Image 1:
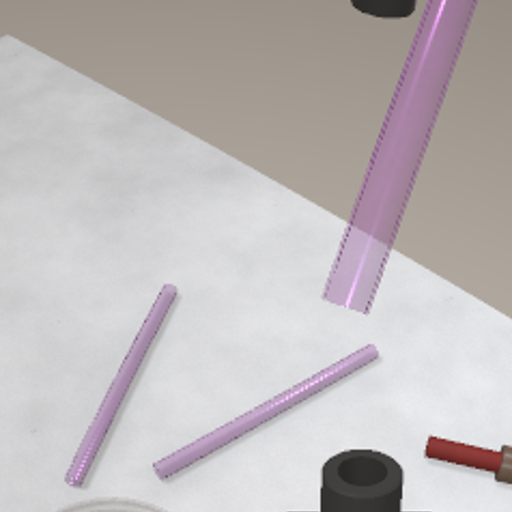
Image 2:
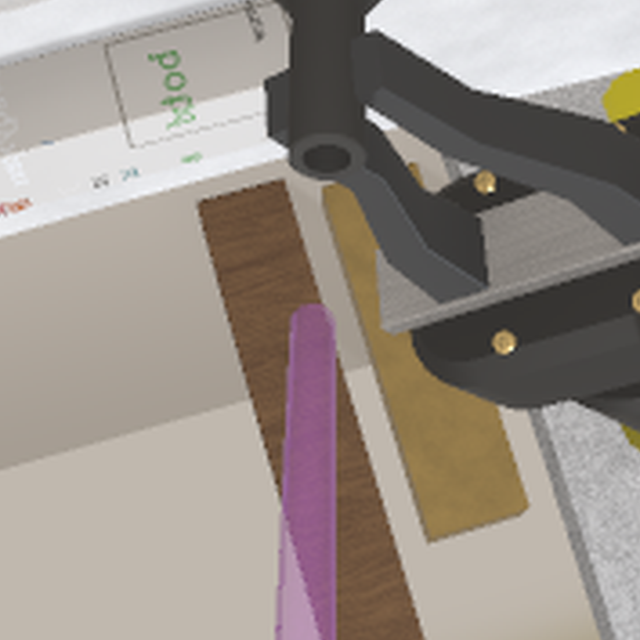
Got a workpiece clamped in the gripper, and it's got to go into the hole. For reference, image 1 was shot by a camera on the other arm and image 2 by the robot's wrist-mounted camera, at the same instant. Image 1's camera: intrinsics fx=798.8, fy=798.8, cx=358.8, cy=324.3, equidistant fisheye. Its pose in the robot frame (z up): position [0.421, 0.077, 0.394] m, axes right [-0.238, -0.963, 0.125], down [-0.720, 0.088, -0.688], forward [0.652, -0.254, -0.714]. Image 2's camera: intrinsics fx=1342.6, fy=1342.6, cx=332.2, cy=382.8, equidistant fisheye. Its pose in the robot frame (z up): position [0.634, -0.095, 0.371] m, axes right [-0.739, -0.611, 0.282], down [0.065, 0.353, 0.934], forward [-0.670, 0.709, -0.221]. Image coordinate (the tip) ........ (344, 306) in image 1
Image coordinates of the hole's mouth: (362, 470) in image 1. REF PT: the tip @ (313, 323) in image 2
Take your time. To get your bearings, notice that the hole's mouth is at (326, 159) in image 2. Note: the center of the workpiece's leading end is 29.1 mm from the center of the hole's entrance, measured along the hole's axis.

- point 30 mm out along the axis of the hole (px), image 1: (369, 297)
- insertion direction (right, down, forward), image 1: [-0.03, 0.90, 0.43]
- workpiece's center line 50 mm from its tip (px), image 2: (308, 529)
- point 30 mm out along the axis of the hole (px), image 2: (326, 318)
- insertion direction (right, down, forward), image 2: [0.00, -0.89, 0.45]
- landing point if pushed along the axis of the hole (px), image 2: (314, 170)
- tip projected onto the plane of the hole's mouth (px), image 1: (340, 475)
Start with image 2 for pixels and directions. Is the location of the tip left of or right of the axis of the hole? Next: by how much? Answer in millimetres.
left, 2 mm
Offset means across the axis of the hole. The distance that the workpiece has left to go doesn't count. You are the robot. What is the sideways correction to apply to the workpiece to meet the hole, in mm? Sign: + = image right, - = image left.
+2 mm
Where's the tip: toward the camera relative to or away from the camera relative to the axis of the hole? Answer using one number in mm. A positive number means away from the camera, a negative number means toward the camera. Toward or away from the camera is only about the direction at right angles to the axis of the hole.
3
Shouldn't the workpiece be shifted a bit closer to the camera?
Yes
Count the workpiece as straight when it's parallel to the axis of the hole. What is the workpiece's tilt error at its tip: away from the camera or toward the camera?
The tip is off by 30.2° away from the camera.
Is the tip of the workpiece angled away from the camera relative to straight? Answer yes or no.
yes
